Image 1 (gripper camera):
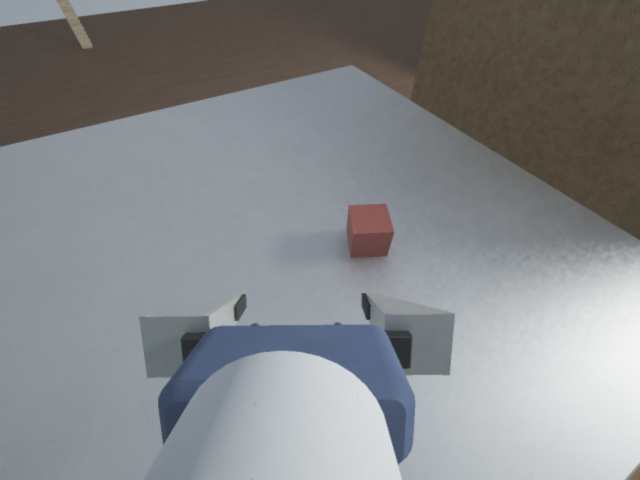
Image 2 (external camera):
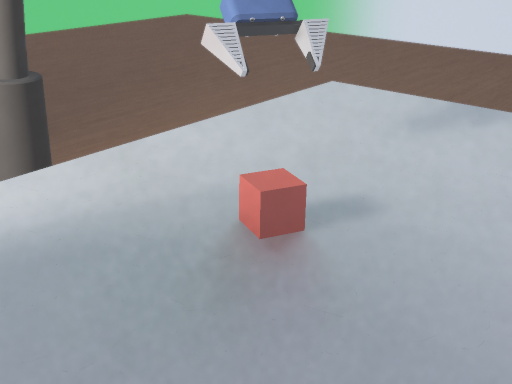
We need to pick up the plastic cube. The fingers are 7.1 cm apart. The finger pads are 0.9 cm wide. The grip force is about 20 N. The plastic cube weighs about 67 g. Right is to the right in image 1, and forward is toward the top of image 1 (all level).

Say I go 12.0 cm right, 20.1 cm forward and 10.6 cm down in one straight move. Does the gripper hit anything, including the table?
Yes
